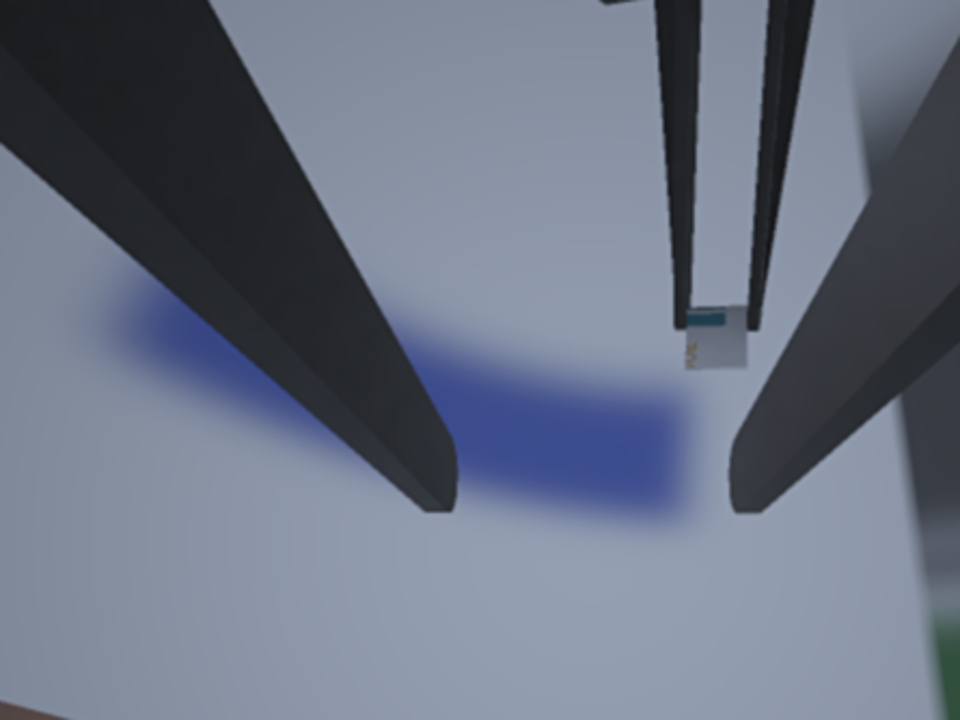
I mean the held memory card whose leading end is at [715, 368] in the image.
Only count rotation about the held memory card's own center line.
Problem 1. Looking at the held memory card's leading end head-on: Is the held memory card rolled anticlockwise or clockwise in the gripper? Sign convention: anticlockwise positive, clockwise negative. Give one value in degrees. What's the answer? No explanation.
-6.0
